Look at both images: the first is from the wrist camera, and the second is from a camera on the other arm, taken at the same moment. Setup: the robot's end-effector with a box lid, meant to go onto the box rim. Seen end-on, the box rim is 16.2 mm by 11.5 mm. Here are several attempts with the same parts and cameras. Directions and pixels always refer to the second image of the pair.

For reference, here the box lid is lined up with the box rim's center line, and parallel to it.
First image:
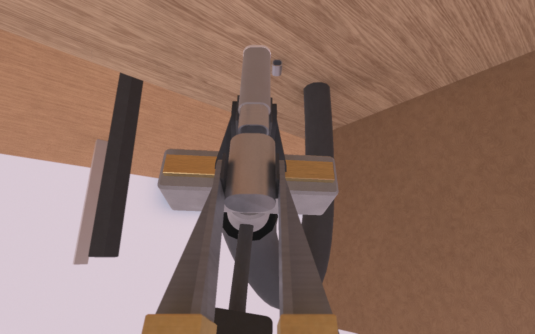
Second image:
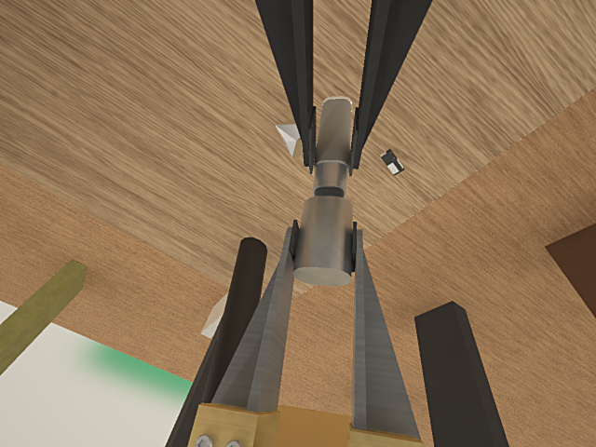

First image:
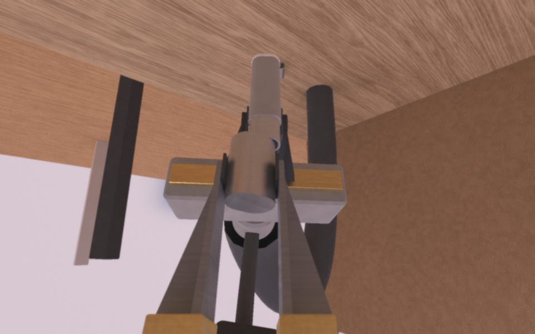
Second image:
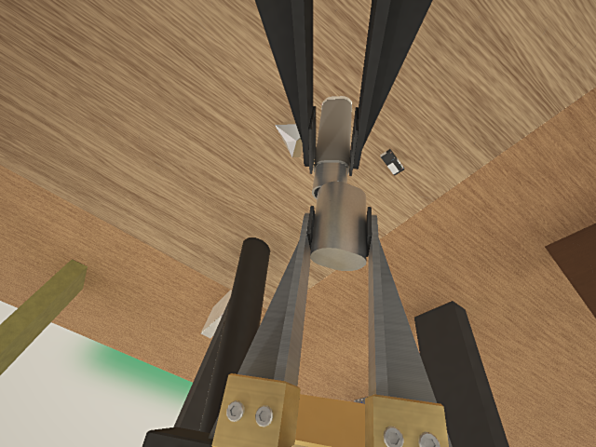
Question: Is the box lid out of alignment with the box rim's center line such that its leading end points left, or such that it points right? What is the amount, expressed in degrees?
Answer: 0.0°
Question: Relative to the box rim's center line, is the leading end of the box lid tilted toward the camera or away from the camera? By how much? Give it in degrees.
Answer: 0.0°
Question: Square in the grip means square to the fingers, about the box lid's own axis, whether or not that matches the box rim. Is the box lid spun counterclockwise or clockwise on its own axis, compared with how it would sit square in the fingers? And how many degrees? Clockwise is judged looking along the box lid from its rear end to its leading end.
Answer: Clockwise, 29.2°
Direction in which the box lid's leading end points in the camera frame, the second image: [0.13, -0.83, 0.54]

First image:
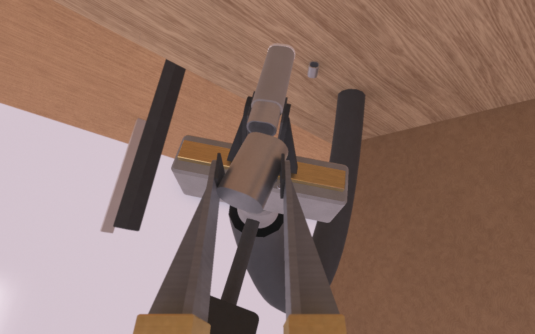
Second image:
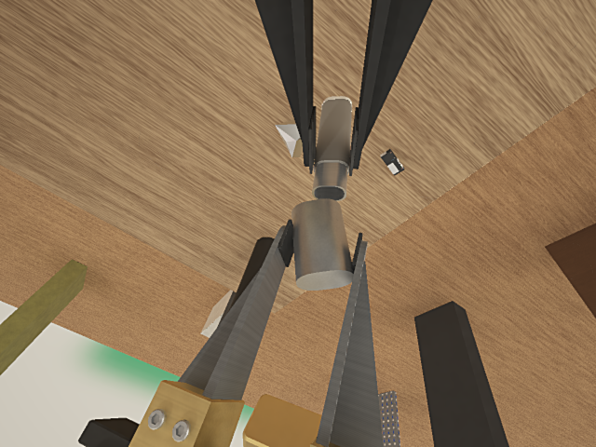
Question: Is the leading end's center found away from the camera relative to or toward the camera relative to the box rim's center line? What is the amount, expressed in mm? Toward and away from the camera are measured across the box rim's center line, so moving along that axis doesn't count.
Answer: Away, 0.7 mm
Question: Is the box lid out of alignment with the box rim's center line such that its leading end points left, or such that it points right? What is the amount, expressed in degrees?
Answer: Left, 11.3°
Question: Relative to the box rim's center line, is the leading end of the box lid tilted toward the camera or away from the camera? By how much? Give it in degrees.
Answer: Away, 1.8°
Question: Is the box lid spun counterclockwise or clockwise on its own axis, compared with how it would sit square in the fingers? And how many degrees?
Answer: Counterclockwise, 2.7°
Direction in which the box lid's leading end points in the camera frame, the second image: [-0.07, -0.82, 0.57]

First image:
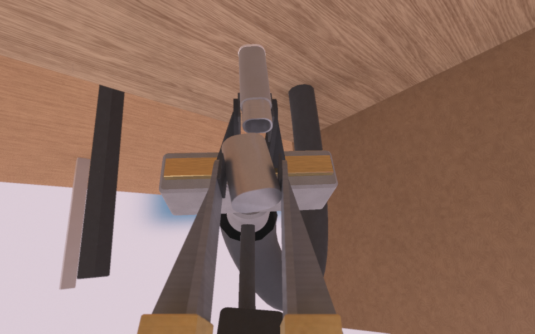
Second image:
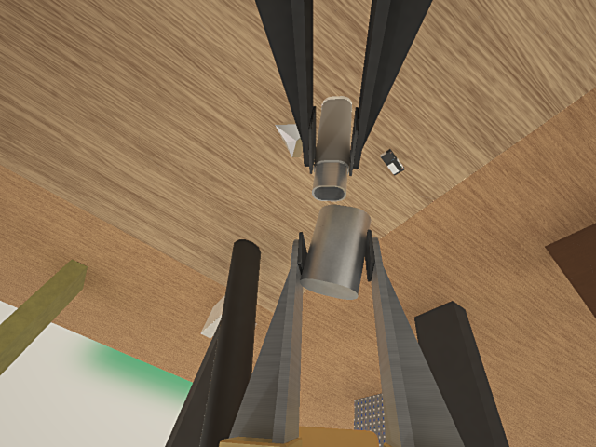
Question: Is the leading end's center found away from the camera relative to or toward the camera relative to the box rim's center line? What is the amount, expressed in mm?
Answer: Toward, 0.7 mm
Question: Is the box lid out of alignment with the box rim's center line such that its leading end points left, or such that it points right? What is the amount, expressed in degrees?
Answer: Right, 8.4°
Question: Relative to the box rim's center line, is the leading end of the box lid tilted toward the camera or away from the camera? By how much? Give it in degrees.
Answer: Toward, 3.0°
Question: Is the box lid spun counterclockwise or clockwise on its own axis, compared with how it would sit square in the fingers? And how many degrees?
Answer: Counterclockwise, 0.5°
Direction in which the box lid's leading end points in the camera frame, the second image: [0.27, -0.84, 0.47]

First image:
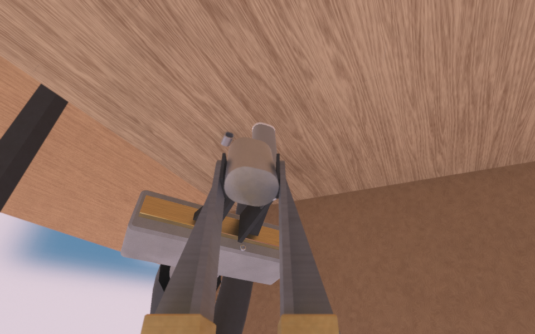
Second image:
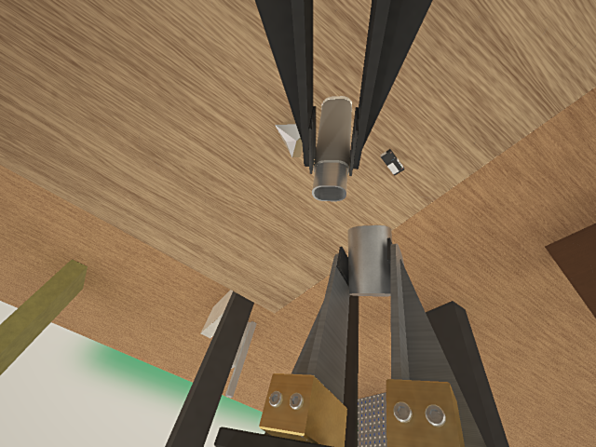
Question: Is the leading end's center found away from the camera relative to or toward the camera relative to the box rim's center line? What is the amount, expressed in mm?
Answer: Away, 27.2 mm
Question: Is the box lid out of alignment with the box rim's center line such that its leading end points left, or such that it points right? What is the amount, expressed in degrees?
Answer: Left, 3.2°
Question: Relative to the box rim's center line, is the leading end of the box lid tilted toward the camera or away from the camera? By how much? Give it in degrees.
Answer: Toward, 14.4°
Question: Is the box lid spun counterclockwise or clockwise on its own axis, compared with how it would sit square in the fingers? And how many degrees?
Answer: Clockwise, 16.4°
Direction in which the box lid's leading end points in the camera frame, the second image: [0.04, -0.95, 0.32]
